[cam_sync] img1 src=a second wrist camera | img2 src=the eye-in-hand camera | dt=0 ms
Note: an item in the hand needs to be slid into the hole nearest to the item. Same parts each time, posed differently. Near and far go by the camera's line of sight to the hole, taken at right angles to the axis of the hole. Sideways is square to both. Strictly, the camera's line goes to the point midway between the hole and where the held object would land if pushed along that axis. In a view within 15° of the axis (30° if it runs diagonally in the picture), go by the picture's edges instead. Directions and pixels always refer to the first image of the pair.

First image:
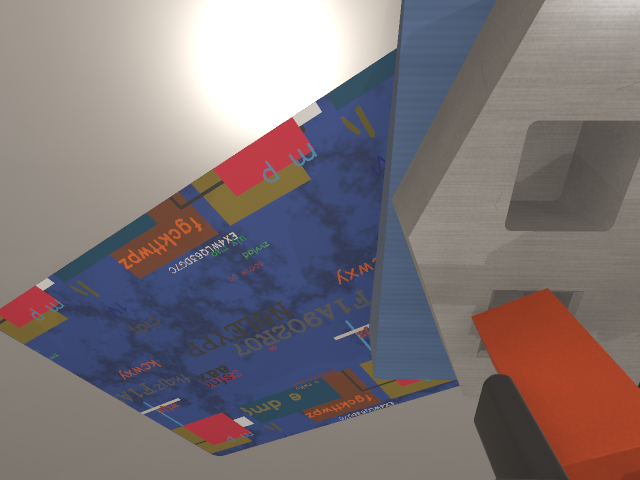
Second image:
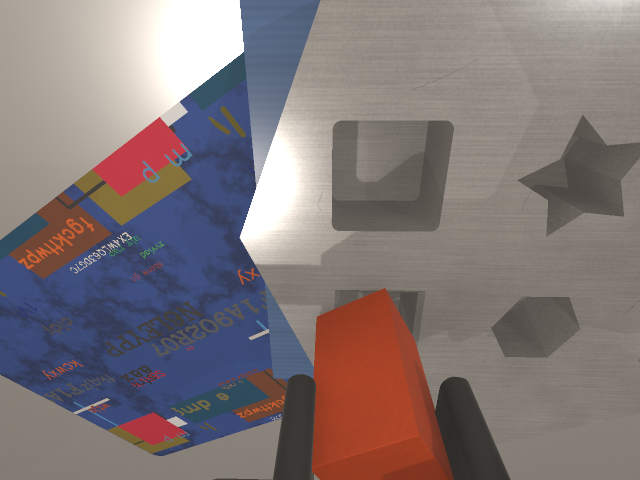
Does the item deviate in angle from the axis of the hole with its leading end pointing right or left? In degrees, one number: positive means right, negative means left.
1
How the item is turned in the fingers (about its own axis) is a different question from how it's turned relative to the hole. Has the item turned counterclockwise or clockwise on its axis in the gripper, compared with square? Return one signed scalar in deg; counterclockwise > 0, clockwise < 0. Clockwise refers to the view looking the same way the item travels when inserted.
29
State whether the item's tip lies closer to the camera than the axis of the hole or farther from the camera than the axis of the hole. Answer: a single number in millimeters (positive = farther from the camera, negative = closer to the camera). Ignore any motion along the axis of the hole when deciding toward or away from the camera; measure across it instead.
-2.9
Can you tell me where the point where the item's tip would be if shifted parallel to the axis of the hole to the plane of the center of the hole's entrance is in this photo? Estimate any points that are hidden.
[516, 325]
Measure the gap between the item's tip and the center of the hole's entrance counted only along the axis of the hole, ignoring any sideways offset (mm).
1.5 mm

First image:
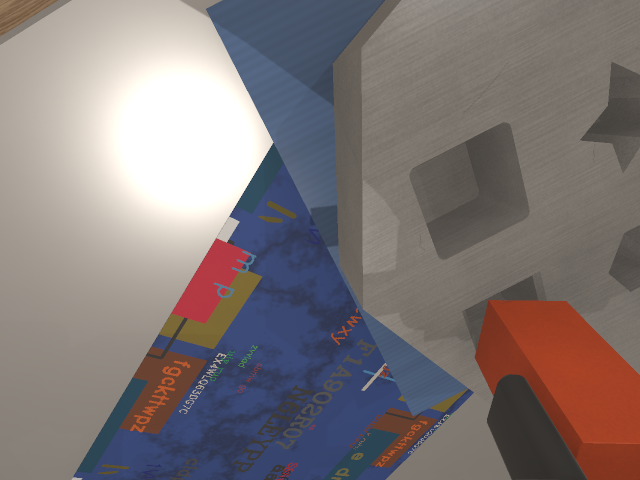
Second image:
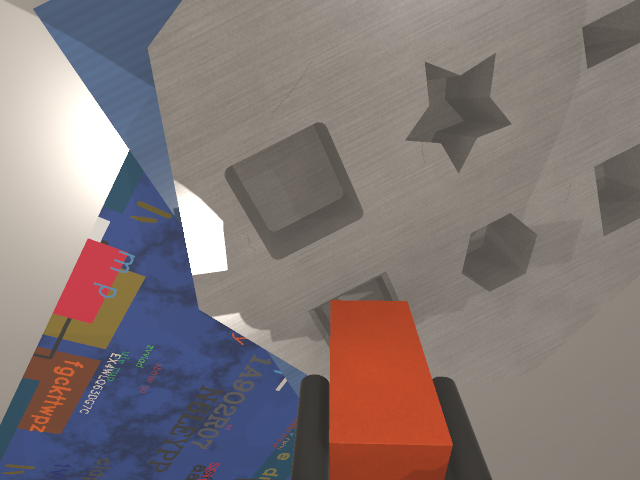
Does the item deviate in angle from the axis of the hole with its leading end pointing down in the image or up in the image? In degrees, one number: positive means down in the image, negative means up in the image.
-12
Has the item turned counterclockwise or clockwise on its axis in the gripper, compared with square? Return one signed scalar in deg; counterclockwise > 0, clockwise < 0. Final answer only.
0
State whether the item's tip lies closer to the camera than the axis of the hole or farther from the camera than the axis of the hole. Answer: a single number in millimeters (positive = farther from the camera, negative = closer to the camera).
0.3
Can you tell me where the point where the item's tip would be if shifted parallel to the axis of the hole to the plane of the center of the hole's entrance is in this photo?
[510, 324]
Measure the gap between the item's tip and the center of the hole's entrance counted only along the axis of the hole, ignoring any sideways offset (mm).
4.1 mm

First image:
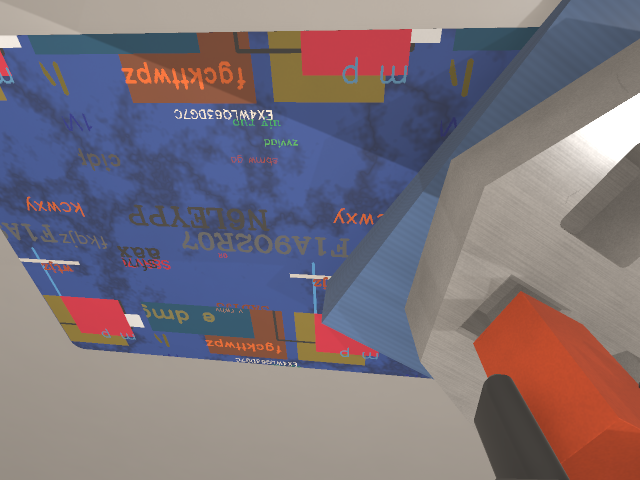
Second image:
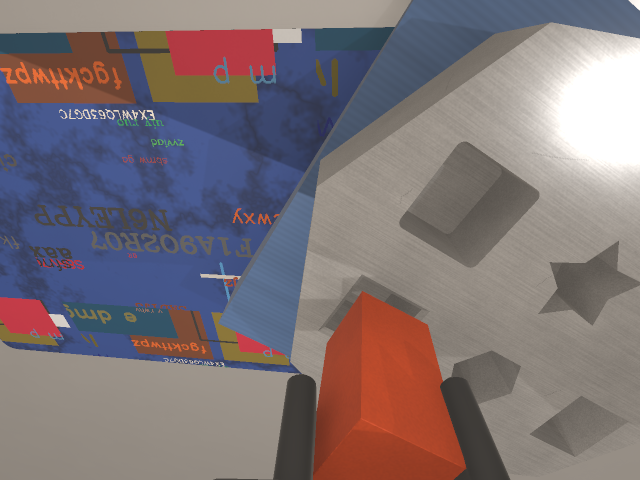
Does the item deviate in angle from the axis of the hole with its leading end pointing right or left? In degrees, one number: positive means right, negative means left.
2
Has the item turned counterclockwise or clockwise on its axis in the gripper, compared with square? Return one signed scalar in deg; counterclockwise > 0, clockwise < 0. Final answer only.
-28
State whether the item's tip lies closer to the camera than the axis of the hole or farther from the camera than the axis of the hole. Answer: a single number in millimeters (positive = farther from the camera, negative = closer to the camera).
-1.8
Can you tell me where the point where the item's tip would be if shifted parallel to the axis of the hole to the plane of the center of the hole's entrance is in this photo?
[513, 316]
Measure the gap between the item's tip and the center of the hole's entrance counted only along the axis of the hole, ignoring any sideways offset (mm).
10.0 mm

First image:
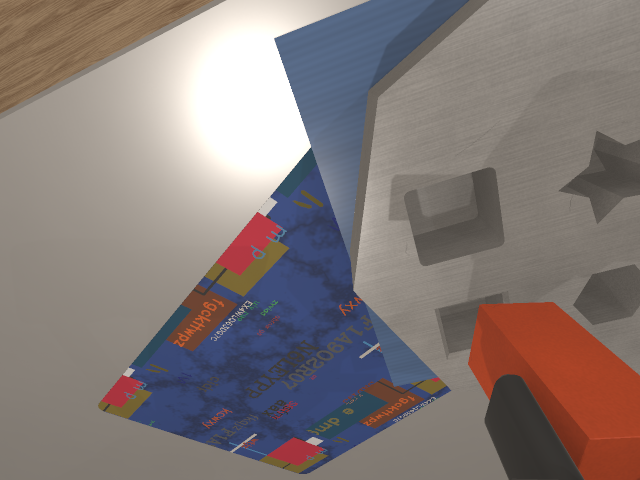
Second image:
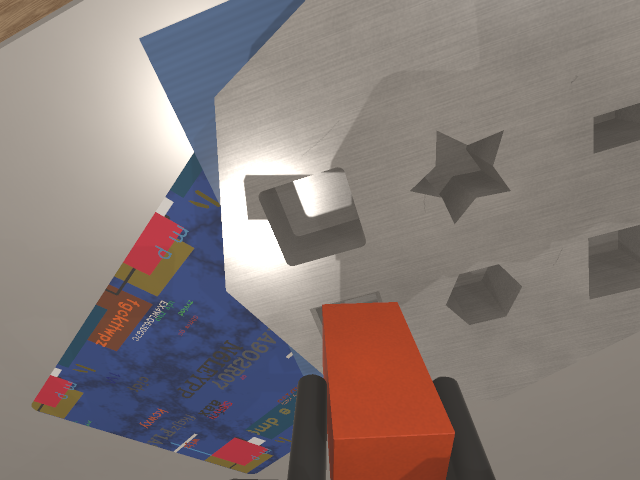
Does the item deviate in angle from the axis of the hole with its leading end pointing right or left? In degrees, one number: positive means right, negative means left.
-5
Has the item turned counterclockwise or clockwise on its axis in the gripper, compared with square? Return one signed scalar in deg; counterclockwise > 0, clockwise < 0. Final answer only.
0
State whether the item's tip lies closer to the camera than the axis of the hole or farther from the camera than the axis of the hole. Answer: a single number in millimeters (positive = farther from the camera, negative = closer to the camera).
-15.2
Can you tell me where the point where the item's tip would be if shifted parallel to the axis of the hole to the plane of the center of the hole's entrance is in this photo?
[483, 294]
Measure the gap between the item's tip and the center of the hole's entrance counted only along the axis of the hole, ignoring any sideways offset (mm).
25.2 mm

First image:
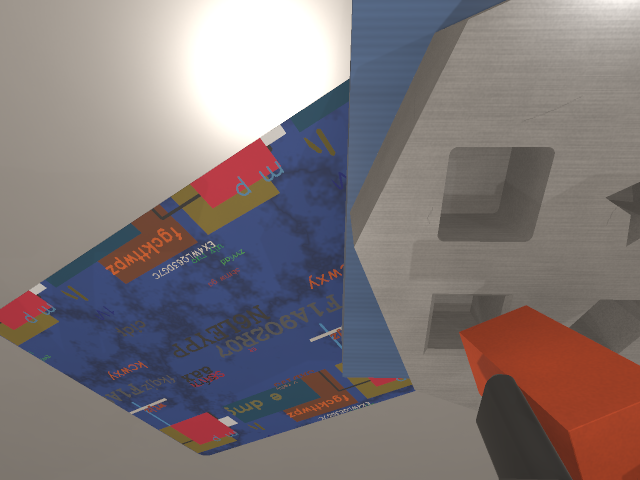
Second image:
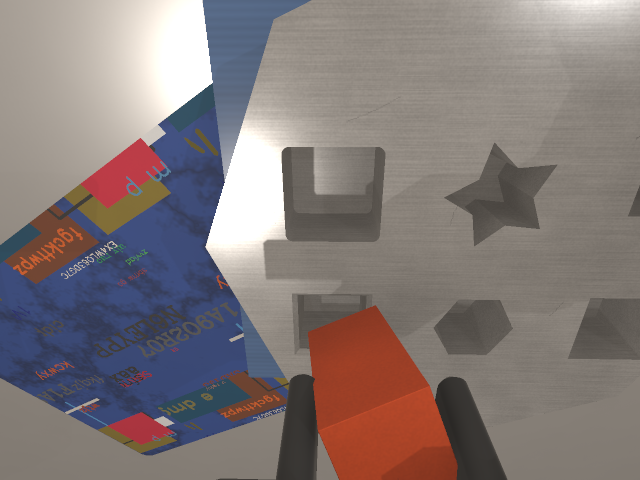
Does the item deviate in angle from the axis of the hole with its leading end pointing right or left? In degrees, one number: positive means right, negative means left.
-14
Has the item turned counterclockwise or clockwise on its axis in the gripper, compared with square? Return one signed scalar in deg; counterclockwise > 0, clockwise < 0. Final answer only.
21
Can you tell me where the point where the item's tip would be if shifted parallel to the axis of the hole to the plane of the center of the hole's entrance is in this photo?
[487, 325]
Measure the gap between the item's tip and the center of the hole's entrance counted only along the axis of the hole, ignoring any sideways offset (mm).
14.3 mm
